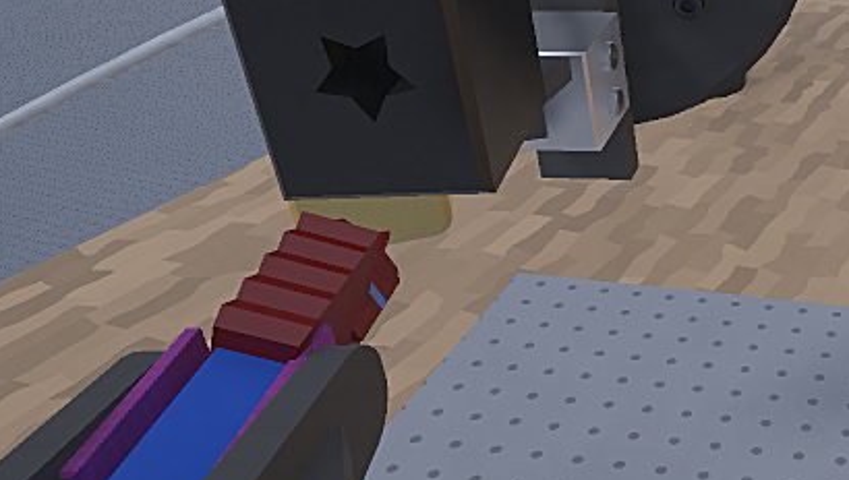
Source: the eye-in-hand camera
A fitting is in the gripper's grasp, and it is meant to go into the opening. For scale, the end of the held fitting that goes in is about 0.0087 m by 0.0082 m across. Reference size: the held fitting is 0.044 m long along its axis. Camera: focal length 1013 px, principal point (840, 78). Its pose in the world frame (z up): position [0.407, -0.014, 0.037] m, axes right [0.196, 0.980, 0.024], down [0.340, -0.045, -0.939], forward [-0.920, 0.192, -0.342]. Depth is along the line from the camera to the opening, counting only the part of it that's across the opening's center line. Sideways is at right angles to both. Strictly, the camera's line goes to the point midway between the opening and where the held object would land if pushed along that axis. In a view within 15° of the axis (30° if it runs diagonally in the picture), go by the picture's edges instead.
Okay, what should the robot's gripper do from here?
Turn the fitting 21° counterclockwise, as seen from its tail end. Shift the fitting 10.5 mm left and 5.4 mm closer to the camera. Then slide it straight in.
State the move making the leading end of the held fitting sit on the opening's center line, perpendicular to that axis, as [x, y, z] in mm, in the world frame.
[0.2, -4.5, 10.9]
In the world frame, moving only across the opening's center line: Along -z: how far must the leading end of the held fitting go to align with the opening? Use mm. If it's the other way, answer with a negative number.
-10.9
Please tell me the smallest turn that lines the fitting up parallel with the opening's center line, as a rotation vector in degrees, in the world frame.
[0, 0, 1]
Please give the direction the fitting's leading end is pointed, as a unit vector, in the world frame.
[-0.98, 0.18, 0.09]
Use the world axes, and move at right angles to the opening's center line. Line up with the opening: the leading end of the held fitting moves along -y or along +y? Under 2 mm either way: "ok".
-y
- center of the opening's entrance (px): (362, 75)
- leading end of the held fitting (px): (362, 249)
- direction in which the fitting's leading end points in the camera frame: [-0.01, -0.43, 0.90]
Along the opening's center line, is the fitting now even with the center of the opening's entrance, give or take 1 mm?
no
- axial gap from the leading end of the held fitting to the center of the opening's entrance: 15.7 mm
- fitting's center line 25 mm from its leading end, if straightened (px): (223, 447)
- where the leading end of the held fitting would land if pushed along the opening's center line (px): (420, 166)
